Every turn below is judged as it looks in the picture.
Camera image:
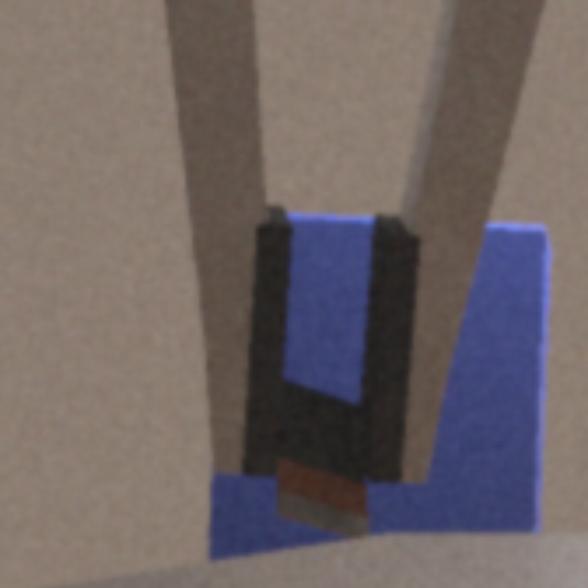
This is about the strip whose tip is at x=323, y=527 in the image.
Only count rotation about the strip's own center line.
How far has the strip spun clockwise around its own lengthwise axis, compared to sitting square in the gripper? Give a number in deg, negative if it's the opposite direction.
24

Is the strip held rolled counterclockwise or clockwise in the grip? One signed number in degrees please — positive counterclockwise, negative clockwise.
-24
